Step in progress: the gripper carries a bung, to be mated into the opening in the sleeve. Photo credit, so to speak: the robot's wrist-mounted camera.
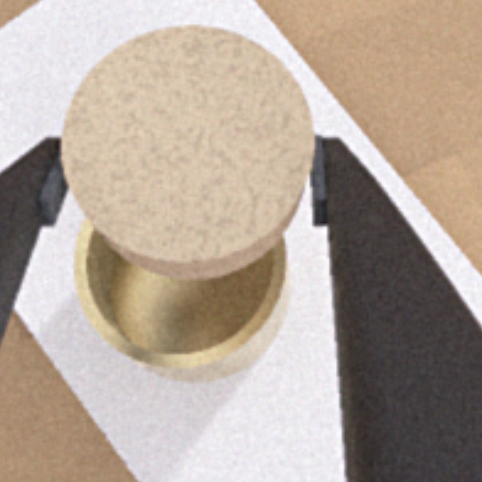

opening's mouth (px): (180, 259)
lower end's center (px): (199, 198)
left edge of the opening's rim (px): (86, 259)
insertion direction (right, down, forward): [-0.02, 0.29, 0.96]
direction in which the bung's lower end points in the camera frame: [-0.05, 0.37, 0.93]
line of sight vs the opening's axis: 12°
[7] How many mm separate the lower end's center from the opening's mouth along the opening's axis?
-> Unclear from nearly end-on: about 19 to 43 mm. A side view would help.
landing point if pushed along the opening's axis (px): (214, 232)
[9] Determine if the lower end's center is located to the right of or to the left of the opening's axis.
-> right
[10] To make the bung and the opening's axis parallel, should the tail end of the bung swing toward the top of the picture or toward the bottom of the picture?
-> down
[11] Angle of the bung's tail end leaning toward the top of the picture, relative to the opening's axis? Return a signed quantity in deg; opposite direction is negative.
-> 5
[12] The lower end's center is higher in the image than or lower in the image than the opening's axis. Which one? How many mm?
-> higher, 5 mm
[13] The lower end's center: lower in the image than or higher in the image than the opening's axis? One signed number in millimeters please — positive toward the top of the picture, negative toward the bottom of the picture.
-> 5
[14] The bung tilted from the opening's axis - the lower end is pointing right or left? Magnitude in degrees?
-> left, 2°
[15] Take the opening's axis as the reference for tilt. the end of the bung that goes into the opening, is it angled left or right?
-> left
